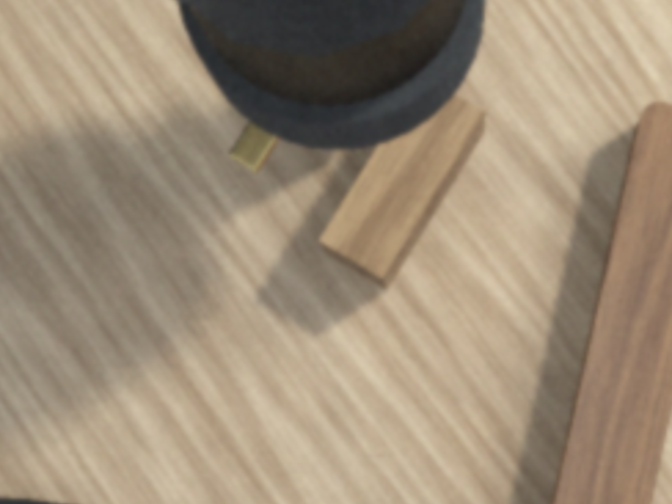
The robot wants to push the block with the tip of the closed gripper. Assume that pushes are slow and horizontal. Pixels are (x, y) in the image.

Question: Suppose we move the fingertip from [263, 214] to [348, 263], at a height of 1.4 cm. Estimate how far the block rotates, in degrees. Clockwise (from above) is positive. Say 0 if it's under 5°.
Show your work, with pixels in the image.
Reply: In the image, it goes mostly right.
The center of mass is at [404, 184].
The push's line passes below the center of mass.
Pushing right, below the center of mass, turns it counterclockwise.
Answer: -23
